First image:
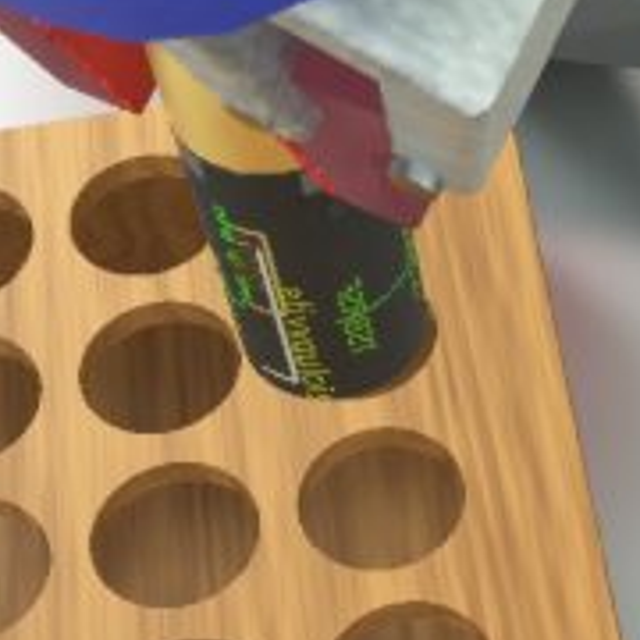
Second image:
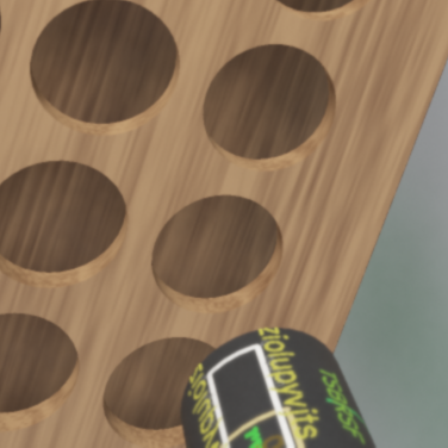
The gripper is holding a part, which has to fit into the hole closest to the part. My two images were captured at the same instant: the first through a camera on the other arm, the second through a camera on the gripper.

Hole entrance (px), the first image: [381, 497]
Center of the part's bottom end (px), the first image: [335, 325]
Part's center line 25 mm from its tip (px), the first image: [297, 179]
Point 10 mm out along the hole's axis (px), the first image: [370, 455]
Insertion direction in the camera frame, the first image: [0.01, 0.51, 0.86]
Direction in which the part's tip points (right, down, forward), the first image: [0.01, 0.50, 0.86]
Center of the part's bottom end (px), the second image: [262, 397]
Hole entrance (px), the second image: [218, 255]
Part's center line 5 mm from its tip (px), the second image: [270, 423]
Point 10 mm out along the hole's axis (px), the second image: [228, 287]
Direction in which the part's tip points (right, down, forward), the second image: [-0.30, -0.28, 0.91]
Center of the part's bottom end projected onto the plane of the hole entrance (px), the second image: [217, 254]
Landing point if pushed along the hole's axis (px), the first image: [379, 497]
